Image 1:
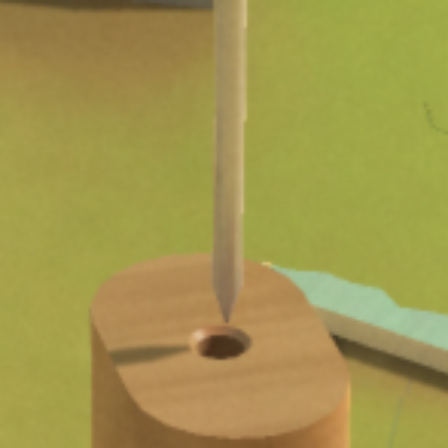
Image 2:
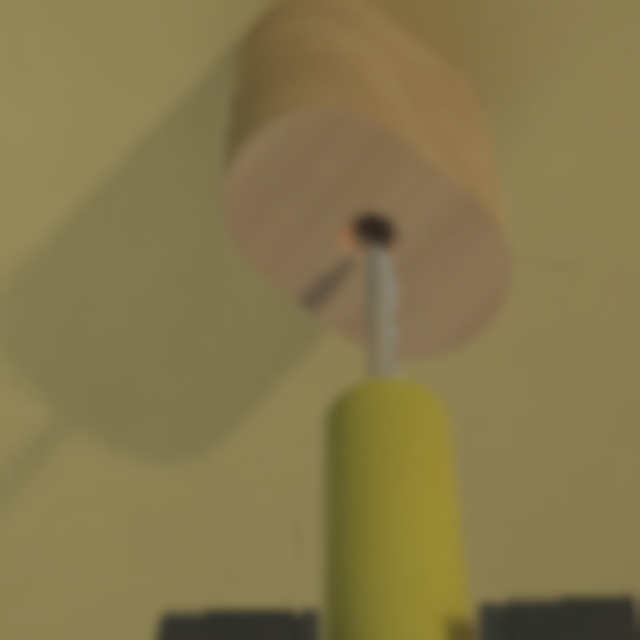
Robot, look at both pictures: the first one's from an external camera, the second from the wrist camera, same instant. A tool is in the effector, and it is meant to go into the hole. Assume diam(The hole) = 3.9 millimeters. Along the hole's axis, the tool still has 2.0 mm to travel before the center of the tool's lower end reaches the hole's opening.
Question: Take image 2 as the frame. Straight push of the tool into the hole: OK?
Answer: Yes. It's lined up and straight, so push it straight in.
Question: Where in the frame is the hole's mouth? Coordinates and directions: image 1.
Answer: (220, 342)
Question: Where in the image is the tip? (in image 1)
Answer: (226, 322)
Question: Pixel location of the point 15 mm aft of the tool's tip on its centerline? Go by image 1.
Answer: (228, 156)
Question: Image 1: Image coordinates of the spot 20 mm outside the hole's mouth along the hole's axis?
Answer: (223, 121)
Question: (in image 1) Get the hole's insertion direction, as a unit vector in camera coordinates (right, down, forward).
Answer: [0.00, 0.88, 0.48]
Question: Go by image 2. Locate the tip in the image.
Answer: (376, 245)
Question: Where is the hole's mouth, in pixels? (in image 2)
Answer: (370, 237)
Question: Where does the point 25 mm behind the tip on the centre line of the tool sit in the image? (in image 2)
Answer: (383, 379)
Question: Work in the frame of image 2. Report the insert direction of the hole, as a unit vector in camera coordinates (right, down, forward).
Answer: [-0.04, -0.37, 0.93]
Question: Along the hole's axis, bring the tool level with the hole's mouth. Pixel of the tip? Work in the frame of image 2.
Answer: (375, 235)
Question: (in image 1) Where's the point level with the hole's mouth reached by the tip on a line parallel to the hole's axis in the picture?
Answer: (226, 343)
